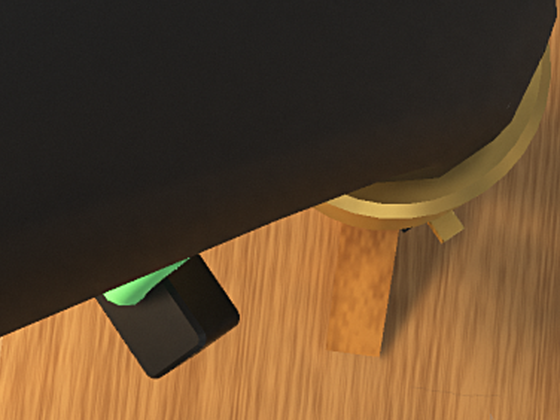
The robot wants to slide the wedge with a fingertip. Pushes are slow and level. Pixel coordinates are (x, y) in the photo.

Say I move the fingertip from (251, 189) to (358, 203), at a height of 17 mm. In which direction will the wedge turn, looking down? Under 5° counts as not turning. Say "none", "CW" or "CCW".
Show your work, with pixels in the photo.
In the photo, it goes mostly right.
The center of mass is at (366, 246).
The push's line passes above the center of mass.
Pushing right, above the center of mass, turns it clockwise.
Answer: CW
